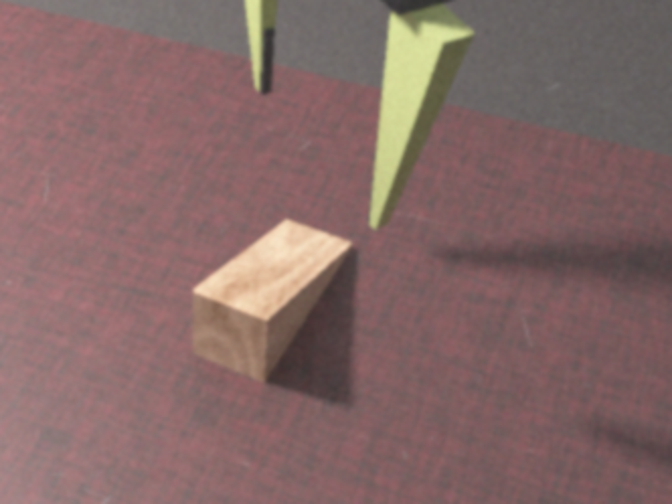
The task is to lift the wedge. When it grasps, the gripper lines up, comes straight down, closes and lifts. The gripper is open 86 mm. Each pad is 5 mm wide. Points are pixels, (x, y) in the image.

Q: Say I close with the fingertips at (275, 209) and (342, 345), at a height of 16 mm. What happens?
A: It slips out of the fingers as they lift.
